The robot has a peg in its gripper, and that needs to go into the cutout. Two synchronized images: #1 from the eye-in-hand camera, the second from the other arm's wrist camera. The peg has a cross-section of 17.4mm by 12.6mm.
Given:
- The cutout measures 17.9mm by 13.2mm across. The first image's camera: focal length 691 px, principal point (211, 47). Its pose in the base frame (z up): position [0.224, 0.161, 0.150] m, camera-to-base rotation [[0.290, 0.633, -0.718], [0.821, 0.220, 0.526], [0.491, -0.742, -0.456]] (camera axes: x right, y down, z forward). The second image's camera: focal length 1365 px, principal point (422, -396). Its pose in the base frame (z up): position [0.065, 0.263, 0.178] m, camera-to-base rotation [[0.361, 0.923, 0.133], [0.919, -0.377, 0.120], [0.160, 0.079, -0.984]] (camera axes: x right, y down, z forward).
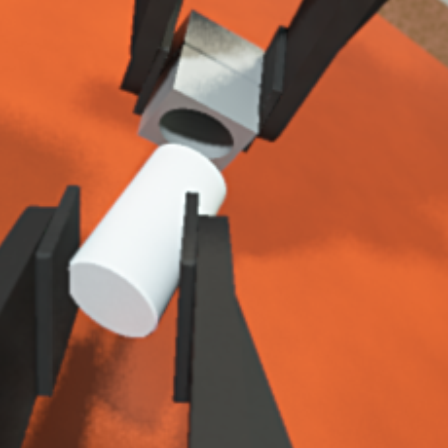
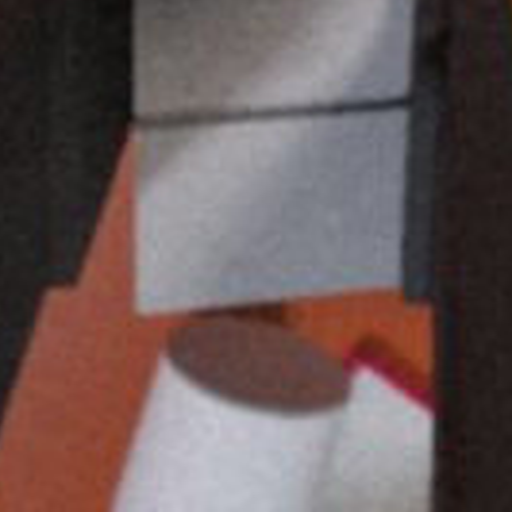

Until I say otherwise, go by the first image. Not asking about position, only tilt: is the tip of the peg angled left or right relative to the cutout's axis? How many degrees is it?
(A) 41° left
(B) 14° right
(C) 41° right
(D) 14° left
B
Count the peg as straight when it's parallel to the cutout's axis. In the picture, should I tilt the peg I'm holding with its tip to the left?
Yes
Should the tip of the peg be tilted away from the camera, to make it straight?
No
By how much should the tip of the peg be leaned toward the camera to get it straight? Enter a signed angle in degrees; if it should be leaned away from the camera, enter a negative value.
11°
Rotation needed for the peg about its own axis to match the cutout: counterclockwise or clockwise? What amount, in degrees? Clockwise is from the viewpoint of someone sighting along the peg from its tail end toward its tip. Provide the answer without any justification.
clockwise, 2°
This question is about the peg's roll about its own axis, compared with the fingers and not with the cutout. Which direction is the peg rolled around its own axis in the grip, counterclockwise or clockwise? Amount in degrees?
clockwise, 30°
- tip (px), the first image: (189, 175)
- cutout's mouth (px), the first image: (196, 134)
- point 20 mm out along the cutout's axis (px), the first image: (184, 202)
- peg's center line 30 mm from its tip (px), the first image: (129, 268)
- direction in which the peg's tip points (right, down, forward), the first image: [0.31, -0.36, 0.88]
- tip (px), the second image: (261, 363)
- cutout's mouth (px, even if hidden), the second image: (263, 233)
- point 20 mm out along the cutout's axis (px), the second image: (259, 434)
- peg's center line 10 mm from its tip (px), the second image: (226, 467)
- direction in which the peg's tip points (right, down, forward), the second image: [0.31, -0.95, -0.05]
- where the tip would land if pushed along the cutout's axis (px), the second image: (263, 234)
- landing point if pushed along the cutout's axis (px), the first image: (196, 133)
